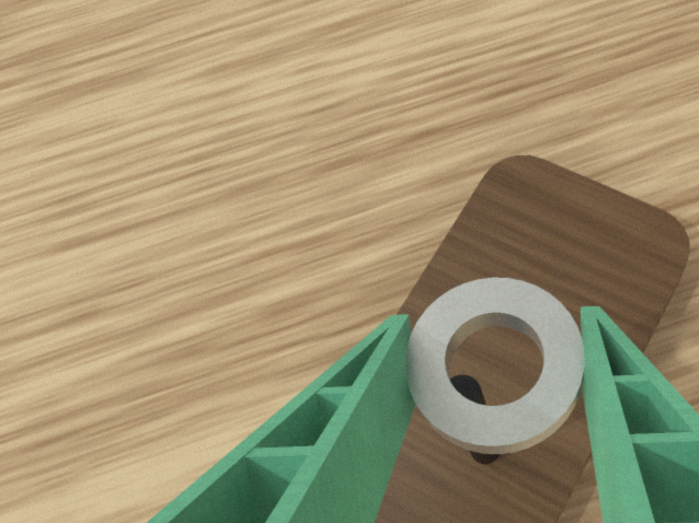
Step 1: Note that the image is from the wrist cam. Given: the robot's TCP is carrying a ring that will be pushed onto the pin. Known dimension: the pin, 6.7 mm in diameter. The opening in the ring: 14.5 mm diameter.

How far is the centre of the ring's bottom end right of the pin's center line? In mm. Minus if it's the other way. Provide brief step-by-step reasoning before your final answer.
Lower end at (497, 370), pin at (461, 393)
Gap along the axis ≈ 10.8 mm
Pushed straight on, it lands at (501, 390)
Its miss has a component of 39.5 px right
Scale that way ≈ 6.04 px/mm
Offset = 39.5 / 6.04 = 6.5 mm
=> 6.5

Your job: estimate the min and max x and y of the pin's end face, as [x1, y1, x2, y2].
[441, 374, 481, 413]

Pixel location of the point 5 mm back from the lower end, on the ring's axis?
(494, 358)

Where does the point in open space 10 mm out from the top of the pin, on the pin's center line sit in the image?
(453, 375)

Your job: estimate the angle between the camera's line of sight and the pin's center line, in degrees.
18

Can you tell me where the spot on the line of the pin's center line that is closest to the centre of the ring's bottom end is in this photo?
(453, 374)
